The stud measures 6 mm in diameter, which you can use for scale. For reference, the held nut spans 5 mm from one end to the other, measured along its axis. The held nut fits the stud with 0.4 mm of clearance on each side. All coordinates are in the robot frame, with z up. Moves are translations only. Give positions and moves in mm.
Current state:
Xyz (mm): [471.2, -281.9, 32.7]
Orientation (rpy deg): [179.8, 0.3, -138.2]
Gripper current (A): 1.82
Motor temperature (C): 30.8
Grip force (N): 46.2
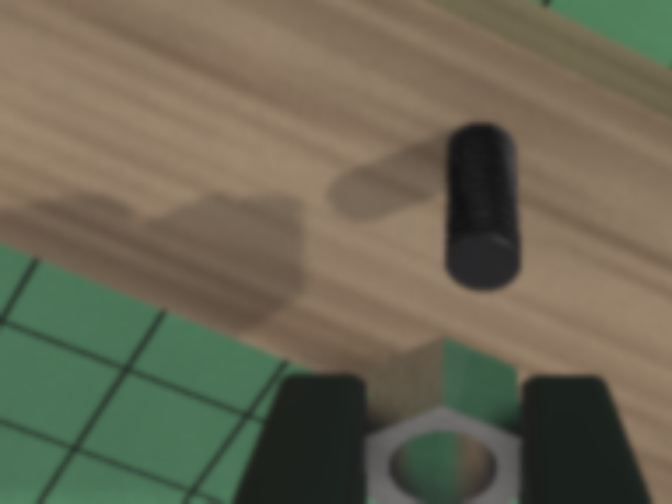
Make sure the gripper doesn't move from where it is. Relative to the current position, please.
[0.0, 0.0, 0.0]

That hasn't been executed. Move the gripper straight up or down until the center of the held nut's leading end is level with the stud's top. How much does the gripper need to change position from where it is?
[0.0, 0.0, -10.0]
